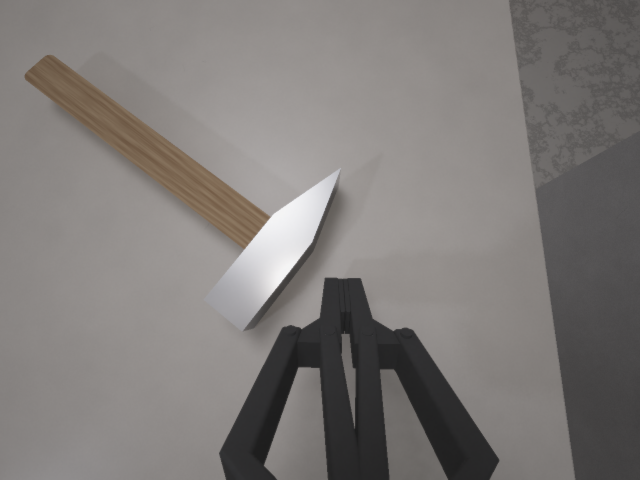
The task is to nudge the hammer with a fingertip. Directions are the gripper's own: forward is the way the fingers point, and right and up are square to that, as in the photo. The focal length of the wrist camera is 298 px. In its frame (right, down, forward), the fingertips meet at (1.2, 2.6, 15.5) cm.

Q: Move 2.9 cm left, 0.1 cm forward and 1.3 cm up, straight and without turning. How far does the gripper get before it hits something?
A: About 1.7 cm
